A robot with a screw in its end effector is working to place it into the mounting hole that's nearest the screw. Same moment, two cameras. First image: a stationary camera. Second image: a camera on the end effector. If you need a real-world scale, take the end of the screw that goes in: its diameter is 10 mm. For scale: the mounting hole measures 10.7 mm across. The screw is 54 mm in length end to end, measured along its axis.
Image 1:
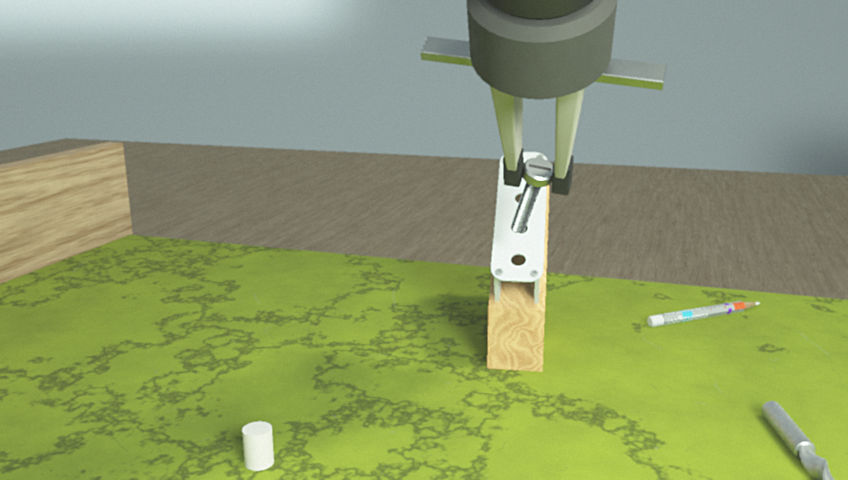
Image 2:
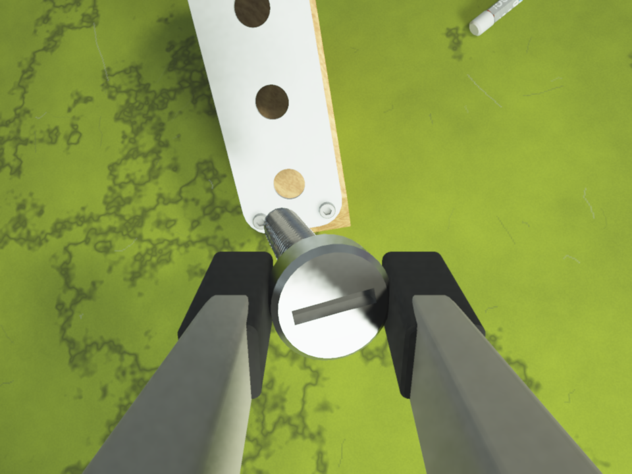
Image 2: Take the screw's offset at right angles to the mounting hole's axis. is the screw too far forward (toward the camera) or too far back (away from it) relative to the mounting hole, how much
too far back, 0.7 mm

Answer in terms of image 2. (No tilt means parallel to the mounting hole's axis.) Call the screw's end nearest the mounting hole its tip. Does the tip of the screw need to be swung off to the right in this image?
Yes.

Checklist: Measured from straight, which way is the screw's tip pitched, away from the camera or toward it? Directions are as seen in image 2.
The tip is pitched 11° away from the camera.

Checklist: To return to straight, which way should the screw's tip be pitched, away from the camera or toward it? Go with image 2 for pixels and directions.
The tip should be pitched 11° toward the camera.
